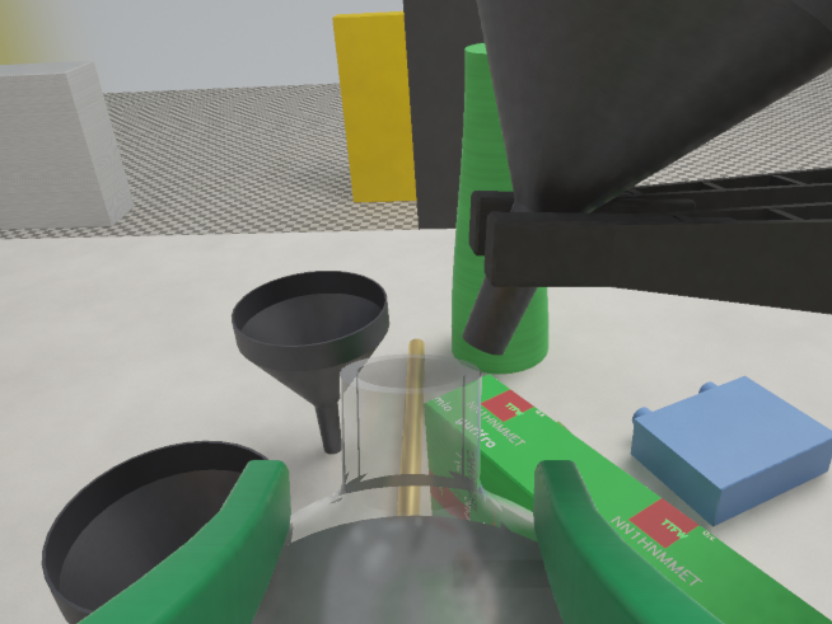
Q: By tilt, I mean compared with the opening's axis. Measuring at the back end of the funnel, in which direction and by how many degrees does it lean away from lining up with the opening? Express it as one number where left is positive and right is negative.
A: -22°
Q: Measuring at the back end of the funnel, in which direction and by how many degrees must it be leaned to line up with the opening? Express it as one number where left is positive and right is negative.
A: +22°
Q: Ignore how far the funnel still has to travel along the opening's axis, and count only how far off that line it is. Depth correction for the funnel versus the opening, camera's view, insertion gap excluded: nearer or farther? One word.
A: nearer
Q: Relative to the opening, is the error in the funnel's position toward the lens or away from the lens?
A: Away from the lens
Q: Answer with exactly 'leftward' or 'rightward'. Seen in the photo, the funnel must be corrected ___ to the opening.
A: leftward
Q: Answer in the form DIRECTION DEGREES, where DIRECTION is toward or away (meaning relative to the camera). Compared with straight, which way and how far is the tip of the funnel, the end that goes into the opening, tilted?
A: away 6
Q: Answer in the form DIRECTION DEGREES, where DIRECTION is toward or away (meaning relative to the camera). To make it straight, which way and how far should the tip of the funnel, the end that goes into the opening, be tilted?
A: toward 6
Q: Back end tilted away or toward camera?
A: toward
